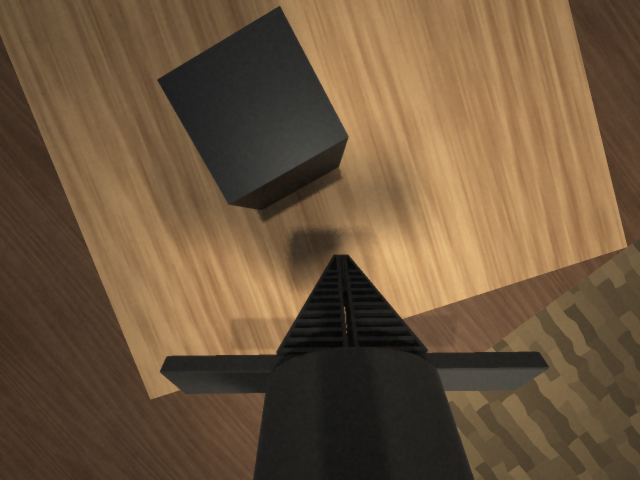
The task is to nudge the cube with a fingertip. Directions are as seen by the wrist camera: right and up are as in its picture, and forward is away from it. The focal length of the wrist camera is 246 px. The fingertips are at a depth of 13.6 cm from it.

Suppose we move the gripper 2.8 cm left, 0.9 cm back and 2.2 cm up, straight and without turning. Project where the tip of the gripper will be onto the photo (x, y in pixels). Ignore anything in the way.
(286, 222)

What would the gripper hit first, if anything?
Nothing
